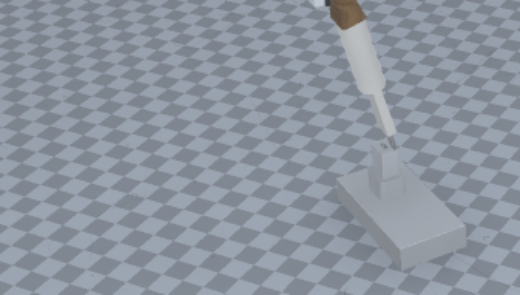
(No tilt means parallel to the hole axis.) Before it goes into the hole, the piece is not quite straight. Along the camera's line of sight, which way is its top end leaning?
Toward the camera

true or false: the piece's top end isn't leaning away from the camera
true

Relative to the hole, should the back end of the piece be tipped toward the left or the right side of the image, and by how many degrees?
Toward the right side, 11 degrees

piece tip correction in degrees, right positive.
-11

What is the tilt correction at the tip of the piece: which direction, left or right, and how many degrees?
Left, 11°

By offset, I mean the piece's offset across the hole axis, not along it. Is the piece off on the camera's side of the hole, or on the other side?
the camera's side

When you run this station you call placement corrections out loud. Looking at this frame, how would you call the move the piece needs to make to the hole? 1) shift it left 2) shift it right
1
